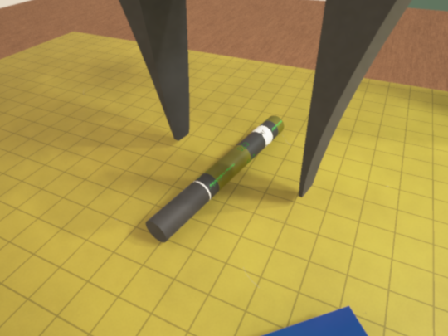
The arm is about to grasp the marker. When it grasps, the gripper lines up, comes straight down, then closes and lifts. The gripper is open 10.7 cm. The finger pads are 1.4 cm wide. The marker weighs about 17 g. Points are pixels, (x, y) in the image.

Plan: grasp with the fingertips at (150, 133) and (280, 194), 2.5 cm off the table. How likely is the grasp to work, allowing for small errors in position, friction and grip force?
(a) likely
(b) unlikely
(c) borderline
b
